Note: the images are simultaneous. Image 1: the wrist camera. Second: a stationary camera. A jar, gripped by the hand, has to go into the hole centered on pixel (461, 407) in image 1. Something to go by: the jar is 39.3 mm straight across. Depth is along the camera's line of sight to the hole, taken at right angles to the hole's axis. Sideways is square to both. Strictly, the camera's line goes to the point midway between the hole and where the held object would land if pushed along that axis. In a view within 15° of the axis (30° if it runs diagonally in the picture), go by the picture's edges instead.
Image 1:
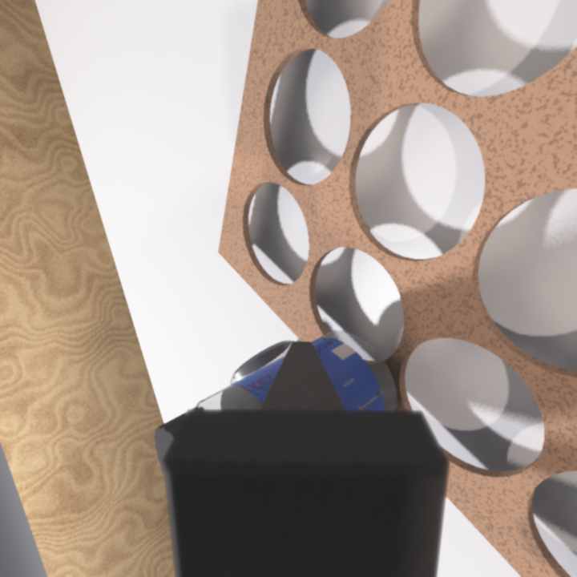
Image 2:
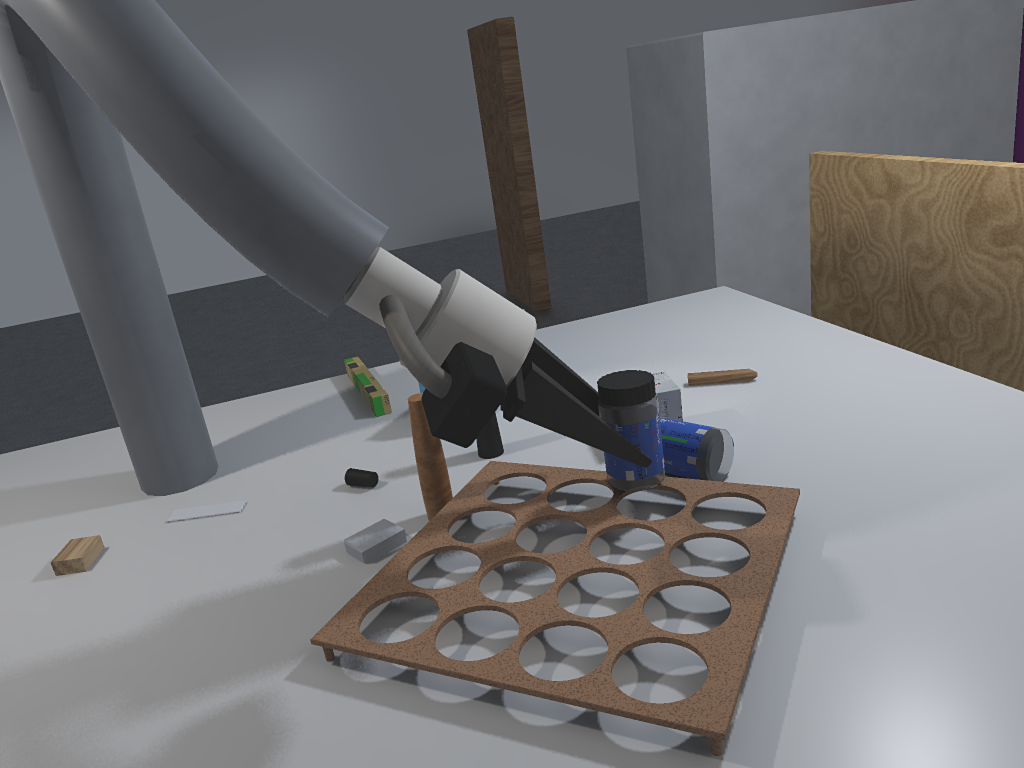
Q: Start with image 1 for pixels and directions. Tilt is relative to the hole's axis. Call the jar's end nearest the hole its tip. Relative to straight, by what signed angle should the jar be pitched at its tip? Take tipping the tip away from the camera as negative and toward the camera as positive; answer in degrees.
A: -2°
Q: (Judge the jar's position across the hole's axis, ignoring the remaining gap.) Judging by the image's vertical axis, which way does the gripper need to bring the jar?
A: Down
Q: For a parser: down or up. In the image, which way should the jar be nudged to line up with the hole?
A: down
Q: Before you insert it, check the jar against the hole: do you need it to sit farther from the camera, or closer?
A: Closer
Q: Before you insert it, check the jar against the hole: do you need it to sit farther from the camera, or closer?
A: Closer
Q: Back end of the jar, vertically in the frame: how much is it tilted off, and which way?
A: 2°, down
